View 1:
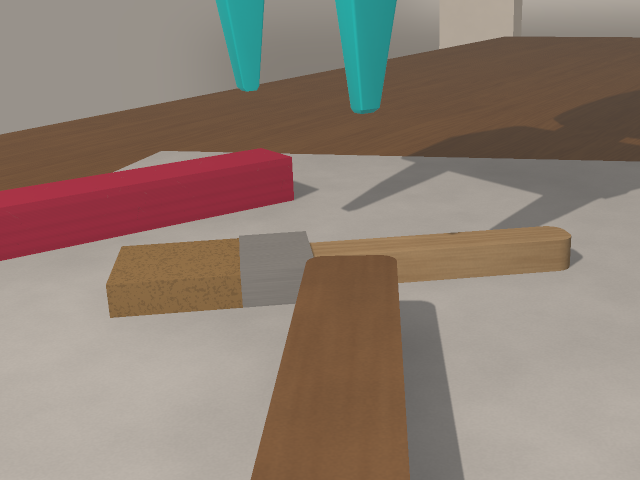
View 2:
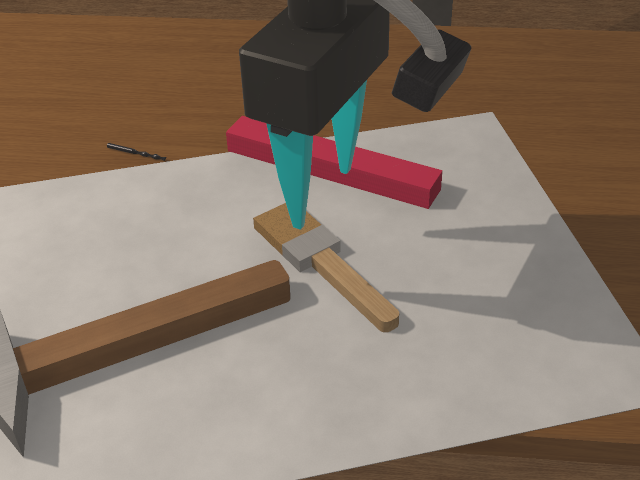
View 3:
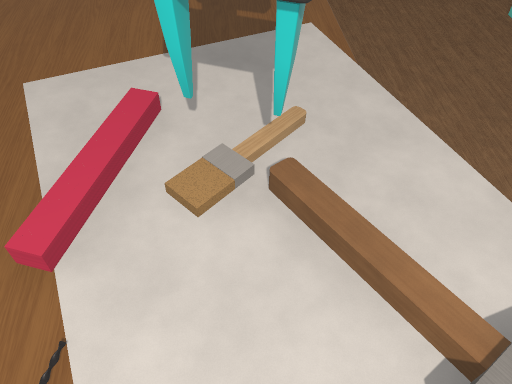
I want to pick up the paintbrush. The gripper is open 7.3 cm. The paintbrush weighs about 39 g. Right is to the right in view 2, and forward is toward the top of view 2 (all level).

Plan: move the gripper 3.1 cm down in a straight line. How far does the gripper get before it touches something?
All the way
